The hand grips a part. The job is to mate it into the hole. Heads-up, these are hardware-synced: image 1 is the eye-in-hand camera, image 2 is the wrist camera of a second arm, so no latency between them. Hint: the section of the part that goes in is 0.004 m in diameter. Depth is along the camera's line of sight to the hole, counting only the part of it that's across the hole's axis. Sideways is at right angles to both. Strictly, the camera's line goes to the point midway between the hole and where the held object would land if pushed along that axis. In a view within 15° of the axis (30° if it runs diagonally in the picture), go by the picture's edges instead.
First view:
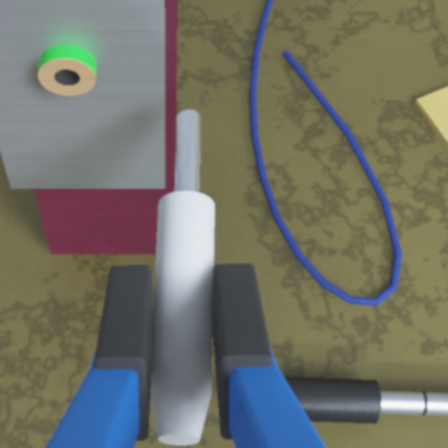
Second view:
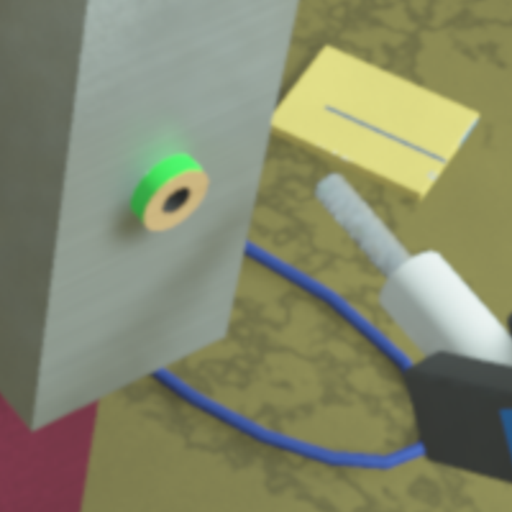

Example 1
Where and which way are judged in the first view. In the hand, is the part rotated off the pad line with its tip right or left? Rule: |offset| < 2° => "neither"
right

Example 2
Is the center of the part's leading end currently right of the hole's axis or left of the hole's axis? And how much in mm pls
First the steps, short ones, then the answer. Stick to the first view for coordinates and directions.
Tip at (189, 114), hole at (67, 77)
Gap along the axis ≈ 4.6 mm
Pushed straight in, it lands at (188, 92)
Its miss has a component of 122.1 px right
Scale that way ≈ 5.89 px/mm
Offset = 122.1 / 5.89 = 20.7 mm
Answer: right, 20.7 mm

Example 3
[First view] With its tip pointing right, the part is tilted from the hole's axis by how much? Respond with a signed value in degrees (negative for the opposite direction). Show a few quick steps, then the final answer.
Tip at (189, 114)
50 mm back along its center line: (180, 396)
If it were straight, that would be at (194, 395)
The difference has a component of 14.1 px left
At about 6.89 px/mm, that's 14.1 / 6.89 = 2.0 mm
Its back end leans asin(2.0 / 50) = 2° that way, so its tip points right
Answer: 2

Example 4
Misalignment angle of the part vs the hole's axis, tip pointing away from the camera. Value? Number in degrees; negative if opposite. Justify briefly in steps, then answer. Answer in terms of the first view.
Tip at (189, 114)
50 mm back along its center line: (180, 396)
If it were straight, that would be at (194, 395)
The difference has a component of 1.6 px away from the camera
At about 2.3 px/mm, that's 1.6 / 2.3 = 0.7 mm
Its back end leans asin(0.7 / 50) = 1° that way, so its tip points towards the camera
Answer: -1

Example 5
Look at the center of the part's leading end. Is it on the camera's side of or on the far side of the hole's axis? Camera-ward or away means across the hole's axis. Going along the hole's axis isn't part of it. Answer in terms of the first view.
far side
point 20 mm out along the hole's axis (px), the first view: (61, 178)
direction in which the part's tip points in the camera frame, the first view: [0.02, -0.90, 0.44]
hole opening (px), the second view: (176, 200)
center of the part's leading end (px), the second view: (326, 183)
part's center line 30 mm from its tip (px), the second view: (468, 347)
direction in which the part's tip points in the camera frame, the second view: [-0.49, -0.74, 0.47]
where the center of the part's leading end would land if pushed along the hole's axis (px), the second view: (303, 159)
